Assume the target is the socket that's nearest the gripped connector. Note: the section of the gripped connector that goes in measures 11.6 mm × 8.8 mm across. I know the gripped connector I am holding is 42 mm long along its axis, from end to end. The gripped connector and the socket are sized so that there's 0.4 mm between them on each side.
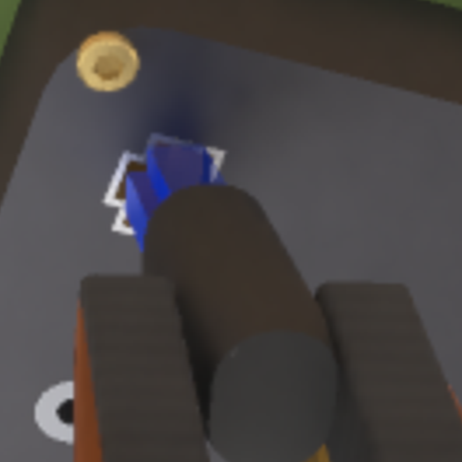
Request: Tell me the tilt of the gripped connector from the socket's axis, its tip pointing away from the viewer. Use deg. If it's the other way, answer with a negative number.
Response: 5

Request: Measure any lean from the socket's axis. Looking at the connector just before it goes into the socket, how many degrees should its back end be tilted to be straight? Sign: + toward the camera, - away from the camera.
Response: -5°

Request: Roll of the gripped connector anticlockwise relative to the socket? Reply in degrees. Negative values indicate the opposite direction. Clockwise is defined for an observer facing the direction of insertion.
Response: 15

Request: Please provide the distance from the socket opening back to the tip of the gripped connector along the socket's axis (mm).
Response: 1.0

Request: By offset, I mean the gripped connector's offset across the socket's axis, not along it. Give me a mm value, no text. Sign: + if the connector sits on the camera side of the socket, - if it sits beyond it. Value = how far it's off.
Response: 0.8

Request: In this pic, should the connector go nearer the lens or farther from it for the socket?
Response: Farther

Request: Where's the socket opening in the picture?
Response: (168, 191)

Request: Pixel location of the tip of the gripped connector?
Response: (172, 189)

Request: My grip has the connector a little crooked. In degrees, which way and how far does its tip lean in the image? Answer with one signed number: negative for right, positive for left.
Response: 6°

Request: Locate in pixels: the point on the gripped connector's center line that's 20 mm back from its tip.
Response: (214, 278)

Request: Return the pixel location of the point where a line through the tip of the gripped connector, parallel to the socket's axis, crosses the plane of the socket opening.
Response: (170, 184)

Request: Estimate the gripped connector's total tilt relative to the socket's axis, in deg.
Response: 8
